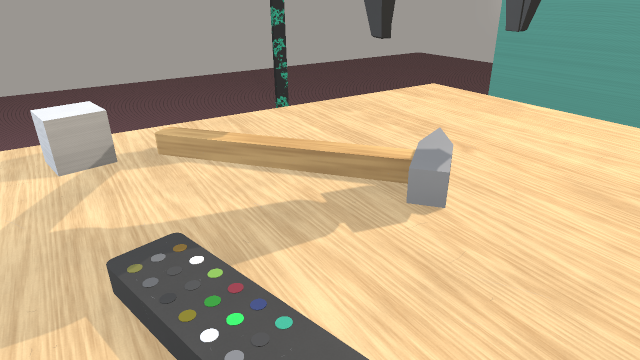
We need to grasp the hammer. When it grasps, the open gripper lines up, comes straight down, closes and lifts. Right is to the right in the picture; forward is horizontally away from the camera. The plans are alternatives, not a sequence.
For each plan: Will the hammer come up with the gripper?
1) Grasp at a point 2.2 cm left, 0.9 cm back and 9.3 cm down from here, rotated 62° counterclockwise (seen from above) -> Yes.
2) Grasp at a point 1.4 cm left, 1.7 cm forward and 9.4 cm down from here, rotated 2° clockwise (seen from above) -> No.
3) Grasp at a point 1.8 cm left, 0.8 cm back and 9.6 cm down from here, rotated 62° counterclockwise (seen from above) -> Yes.
